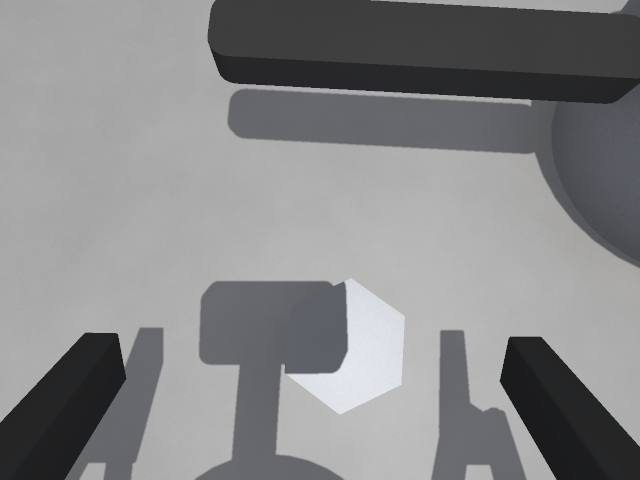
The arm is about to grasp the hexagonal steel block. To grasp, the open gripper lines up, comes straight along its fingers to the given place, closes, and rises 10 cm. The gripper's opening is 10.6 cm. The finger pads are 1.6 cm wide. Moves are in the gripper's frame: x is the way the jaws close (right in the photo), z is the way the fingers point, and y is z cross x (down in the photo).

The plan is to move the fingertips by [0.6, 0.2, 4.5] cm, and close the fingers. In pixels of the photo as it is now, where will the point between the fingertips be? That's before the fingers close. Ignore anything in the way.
[330, 288]

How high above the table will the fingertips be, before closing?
1.4 cm

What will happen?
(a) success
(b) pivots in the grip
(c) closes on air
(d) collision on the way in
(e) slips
a

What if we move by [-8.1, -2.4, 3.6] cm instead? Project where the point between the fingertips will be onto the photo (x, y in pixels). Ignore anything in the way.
[71, 228]

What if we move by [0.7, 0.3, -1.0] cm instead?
[342, 391]
